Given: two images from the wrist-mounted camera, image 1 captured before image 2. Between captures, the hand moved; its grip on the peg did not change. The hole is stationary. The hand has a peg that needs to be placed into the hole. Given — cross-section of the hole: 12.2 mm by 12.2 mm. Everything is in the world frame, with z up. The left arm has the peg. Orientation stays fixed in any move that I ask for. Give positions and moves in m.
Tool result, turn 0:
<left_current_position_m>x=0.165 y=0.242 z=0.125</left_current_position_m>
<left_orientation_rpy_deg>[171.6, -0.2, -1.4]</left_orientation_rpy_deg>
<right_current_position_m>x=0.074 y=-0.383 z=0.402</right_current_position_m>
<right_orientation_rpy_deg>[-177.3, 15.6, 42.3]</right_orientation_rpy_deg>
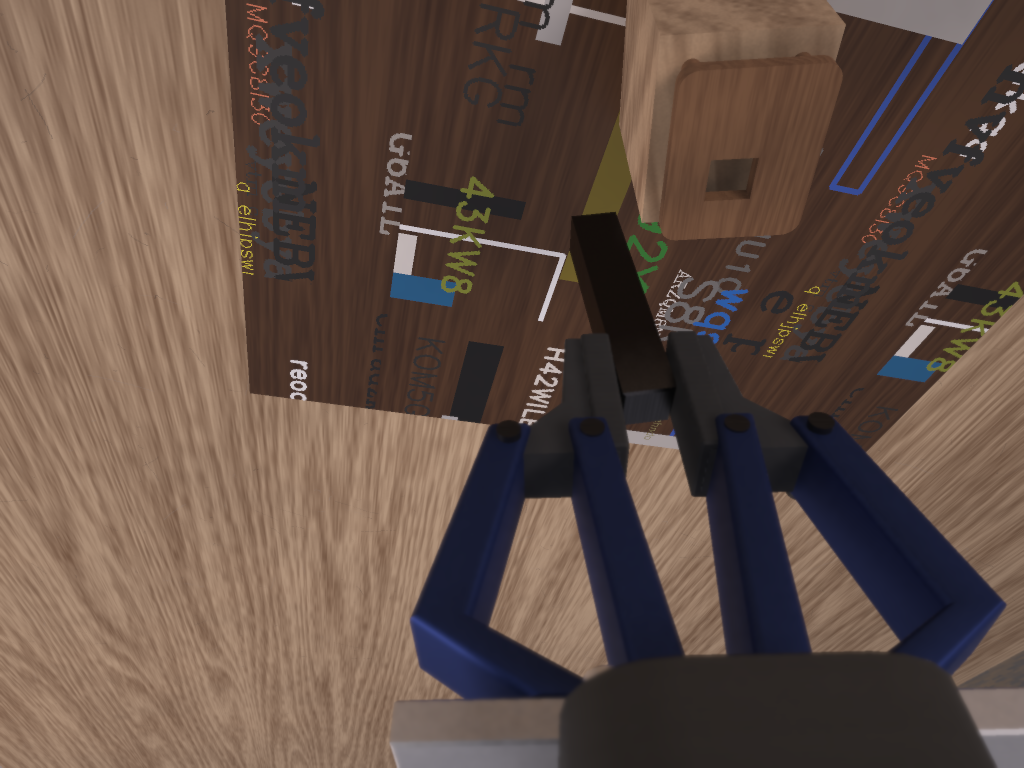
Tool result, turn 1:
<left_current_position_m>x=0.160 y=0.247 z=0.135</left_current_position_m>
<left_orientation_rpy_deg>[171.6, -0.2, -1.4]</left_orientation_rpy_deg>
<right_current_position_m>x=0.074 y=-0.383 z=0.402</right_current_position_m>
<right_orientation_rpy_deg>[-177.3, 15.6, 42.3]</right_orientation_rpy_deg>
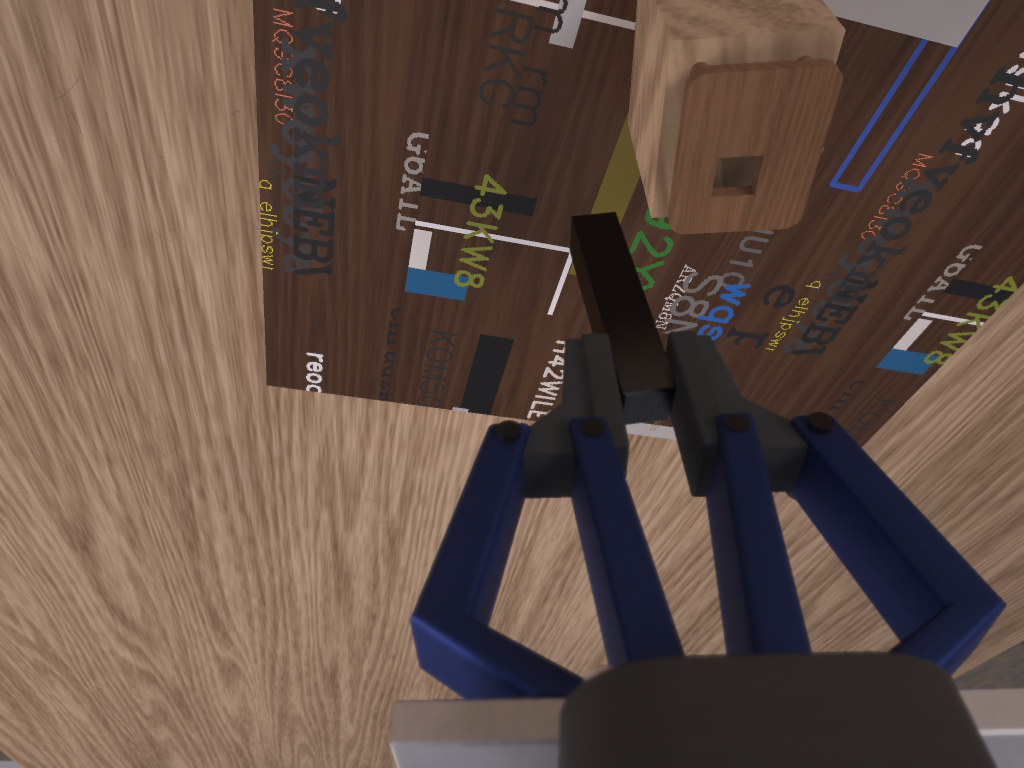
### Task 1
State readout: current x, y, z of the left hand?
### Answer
x=0.160 y=0.247 z=0.135
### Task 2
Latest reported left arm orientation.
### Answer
[171.6, -0.2, -1.4]
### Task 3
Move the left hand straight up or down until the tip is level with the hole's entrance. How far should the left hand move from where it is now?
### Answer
x=0.000 y=0.000 z=-0.020
